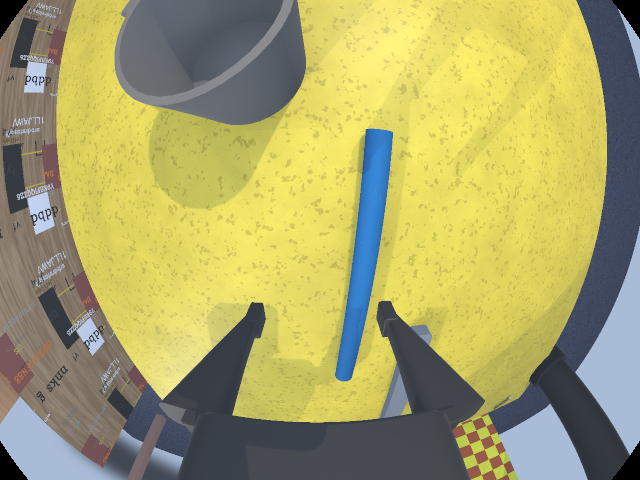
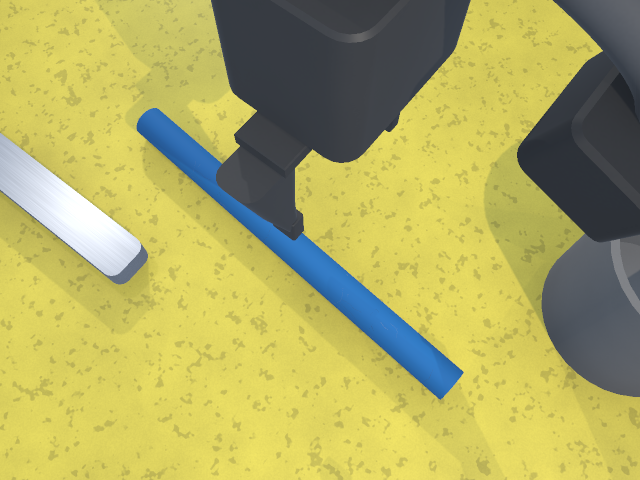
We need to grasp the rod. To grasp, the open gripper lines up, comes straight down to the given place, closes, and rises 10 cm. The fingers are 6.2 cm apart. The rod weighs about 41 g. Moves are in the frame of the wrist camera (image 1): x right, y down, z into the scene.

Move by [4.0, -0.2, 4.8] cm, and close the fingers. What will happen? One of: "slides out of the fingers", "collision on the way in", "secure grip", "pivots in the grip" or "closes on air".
secure grip
